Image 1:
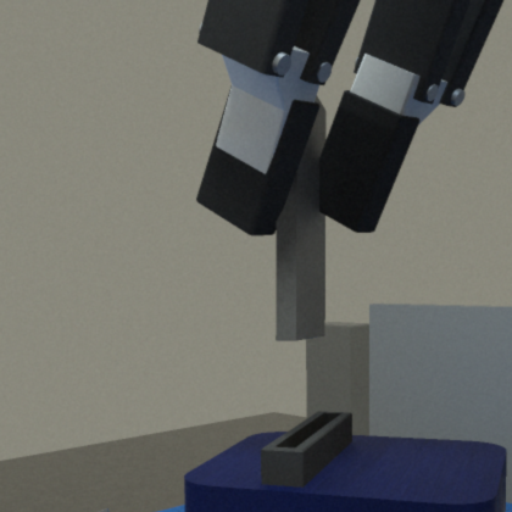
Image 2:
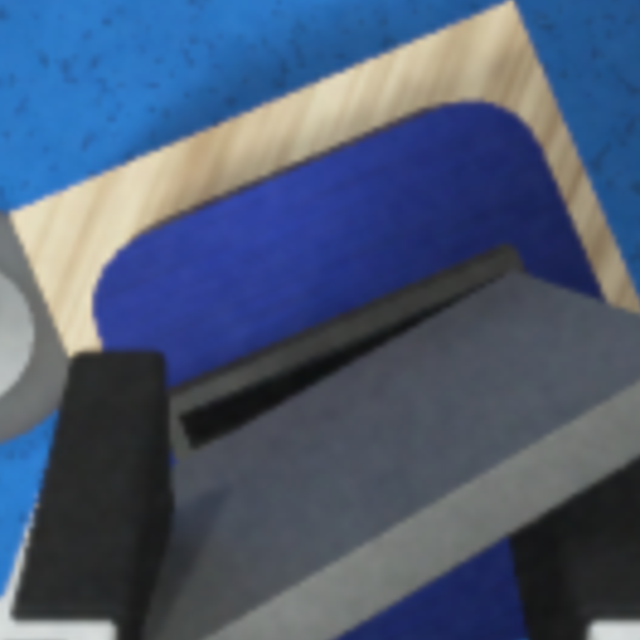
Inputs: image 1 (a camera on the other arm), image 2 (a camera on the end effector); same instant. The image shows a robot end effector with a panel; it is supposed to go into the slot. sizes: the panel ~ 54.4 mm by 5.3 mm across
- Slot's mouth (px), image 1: (311, 428)
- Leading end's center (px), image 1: (302, 338)
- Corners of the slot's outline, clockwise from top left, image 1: (274, 446), (323, 412), (341, 413), (295, 448)
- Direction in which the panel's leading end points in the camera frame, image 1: [0.00, 1.00, 0.06]
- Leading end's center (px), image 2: (346, 389)
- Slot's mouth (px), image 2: (350, 361)
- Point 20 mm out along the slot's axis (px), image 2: (360, 386)
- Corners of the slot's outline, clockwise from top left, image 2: (177, 415), (507, 272), (521, 307), (192, 450)
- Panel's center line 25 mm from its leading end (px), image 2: (372, 425)
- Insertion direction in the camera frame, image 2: [-0.03, 0.03, 1.00]
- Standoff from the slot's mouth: 26.7 mm
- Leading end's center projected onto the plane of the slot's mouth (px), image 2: (335, 355)
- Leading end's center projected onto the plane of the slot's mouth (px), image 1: (303, 429)
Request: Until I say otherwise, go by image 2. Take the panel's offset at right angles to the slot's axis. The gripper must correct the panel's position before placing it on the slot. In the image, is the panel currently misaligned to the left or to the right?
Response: To the left
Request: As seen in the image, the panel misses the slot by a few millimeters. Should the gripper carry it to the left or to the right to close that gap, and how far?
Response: To the right, 2.2 mm
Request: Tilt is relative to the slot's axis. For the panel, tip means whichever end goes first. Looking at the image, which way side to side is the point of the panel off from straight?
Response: Left
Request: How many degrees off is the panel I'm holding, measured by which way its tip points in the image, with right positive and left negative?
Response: -3°
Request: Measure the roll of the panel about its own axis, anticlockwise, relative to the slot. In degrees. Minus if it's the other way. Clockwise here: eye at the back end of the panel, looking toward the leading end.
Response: 6
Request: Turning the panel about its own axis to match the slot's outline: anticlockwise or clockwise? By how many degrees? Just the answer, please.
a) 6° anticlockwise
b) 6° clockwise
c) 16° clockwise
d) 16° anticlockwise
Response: b
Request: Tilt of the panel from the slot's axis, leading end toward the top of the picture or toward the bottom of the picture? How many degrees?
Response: 1° down
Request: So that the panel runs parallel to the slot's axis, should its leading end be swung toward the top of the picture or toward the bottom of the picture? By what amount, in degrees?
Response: 1° up
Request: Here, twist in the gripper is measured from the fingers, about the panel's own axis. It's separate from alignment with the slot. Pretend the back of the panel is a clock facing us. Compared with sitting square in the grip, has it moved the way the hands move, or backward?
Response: It has moved backward, 29°.
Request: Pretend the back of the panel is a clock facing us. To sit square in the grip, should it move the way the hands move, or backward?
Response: It should move the way the hands move, 29°.
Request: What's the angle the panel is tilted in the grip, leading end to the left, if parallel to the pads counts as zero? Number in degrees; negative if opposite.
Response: 5
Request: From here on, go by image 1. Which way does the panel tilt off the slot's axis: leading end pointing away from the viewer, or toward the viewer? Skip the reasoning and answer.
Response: Toward
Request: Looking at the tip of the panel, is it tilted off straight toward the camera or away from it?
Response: Toward
